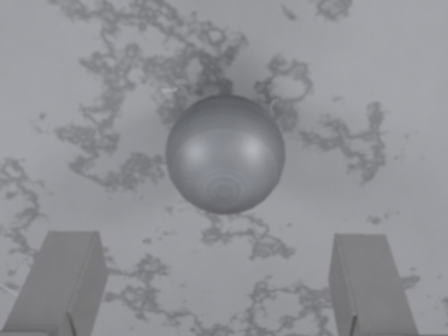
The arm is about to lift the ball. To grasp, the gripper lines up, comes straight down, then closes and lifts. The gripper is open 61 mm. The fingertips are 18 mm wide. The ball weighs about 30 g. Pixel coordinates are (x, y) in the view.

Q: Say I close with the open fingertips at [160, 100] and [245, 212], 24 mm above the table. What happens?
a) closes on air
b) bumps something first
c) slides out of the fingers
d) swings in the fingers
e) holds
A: e
